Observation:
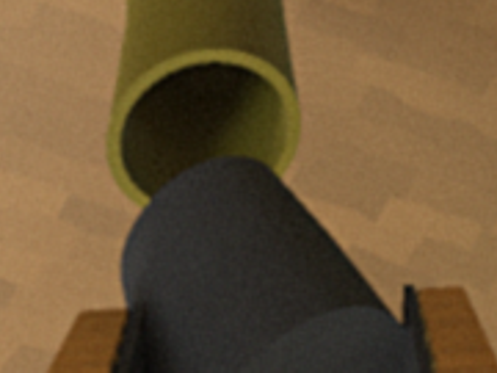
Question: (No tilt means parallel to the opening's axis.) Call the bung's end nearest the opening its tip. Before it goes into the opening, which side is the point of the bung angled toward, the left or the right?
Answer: It's angled toward the left.
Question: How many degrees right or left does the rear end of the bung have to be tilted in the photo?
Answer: 19° left.
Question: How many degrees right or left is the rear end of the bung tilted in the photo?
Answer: 19° right.
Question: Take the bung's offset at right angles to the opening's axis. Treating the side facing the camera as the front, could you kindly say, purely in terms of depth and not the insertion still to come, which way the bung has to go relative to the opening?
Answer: Toward the back
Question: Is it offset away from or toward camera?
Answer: Toward
